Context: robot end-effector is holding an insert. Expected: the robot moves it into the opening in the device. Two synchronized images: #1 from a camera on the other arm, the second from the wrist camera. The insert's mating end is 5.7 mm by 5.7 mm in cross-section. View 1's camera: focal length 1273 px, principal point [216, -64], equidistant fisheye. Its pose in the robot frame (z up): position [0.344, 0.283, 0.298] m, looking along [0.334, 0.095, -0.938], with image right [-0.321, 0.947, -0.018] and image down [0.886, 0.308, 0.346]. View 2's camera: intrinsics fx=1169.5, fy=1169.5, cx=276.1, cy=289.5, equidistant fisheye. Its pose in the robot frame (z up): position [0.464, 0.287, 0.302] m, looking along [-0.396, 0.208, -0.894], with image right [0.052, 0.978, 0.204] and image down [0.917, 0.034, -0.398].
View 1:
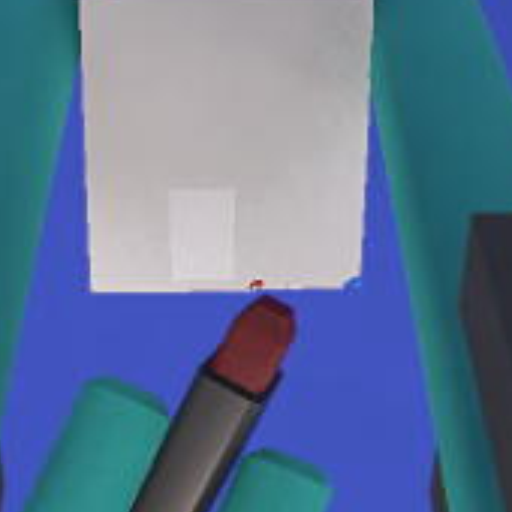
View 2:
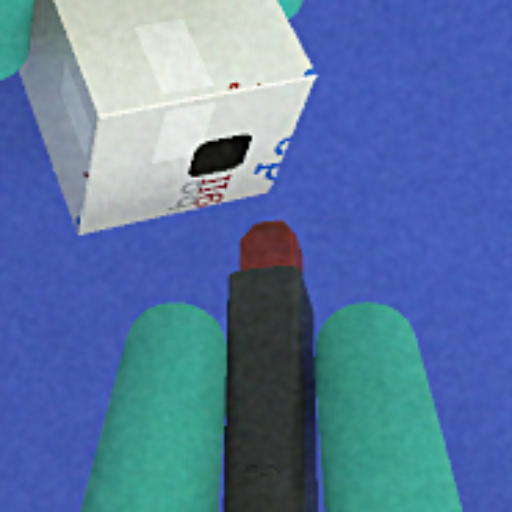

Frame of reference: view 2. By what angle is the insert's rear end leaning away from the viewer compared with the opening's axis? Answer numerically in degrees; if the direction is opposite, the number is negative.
-14
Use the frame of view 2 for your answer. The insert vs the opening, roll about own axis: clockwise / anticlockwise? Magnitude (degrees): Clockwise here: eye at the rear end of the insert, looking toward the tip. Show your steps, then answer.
Across its tip, its midline runs from [255, 233] to [288, 229]
Matched to the opening, that would run from [255, 229] to [288, 233]
So it's rolled about 23° anticlockwise
Answer: anticlockwise, 23°
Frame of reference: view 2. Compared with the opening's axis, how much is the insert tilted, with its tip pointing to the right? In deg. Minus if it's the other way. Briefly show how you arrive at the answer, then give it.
Tip at [271, 231]
20 mm back along its center line: [272, 407]
If it were straight, that would be at [351, 406]
The difference has a component of 71.9 px to the left
At about 10.78 px/mm, that's 71.9 / 10.78 = 6.7 mm
Its rear end leans asin(6.7 / 20) = 20° that way, so its tip points to the right
Answer: +20
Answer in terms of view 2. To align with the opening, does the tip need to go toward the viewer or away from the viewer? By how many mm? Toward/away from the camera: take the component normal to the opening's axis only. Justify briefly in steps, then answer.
View 2: tip at [271, 231], opening at [219, 155]
View 1: tip at [276, 305], opening at [253, 229]
Let g be the gap along the axis, d the offset away from view 2's camera, and s the offset to the right in view 2
s ≈ 1.6 mm
In view 2 it looks 9.0 mm out along the axis: 0.87 g + 0.49 d = 9.0
In view 1 it looks 7.3 mm out along the axis: 0.88 g - 0.45 d + 0.17 s = 7.3
Solving: g = 9.1 mm, d = 2.2 mm
Answer: toward, 2.2 mm
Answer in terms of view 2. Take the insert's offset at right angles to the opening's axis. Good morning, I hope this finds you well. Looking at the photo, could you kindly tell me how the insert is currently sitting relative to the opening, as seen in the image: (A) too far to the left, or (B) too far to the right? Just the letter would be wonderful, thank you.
B
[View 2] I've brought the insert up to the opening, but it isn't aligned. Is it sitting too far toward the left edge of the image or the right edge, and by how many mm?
The right edge, 1.6 mm
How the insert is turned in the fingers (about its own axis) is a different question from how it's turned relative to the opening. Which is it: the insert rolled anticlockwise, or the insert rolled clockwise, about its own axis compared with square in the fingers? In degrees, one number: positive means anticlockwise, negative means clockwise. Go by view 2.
+11
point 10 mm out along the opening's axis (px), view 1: [251, 320]
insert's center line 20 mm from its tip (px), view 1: [193, 465]
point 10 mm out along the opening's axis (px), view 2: [256, 236]
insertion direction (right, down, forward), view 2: [-0.38, -0.84, 0.38]
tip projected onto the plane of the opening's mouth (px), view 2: [238, 158]
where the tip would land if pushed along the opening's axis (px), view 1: [278, 221]
